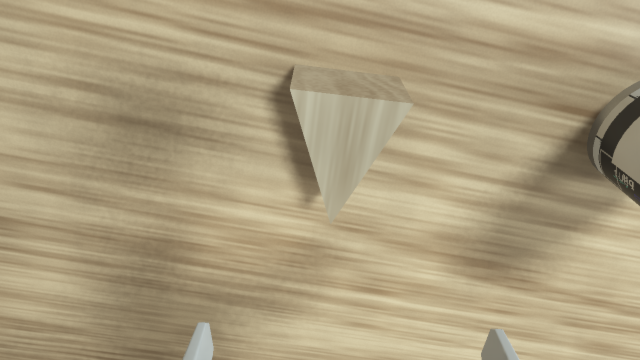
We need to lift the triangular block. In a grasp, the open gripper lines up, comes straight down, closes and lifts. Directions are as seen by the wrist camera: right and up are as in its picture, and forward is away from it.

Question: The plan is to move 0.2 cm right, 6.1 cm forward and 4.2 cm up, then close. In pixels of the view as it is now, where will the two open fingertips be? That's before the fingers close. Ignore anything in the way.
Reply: [255, 178] and [430, 183]

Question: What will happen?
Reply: It slips out of the fingers as they lift.
